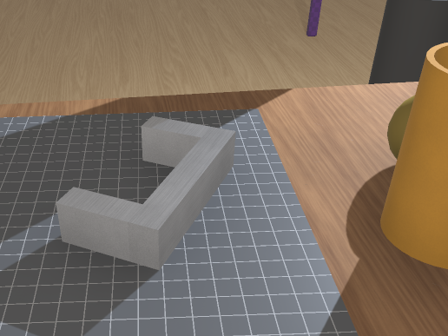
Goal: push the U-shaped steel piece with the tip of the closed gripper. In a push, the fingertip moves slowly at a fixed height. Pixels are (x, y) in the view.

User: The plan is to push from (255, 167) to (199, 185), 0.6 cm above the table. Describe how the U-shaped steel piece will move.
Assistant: It slides, and turns counterclockwise by about 15° (seen from above).
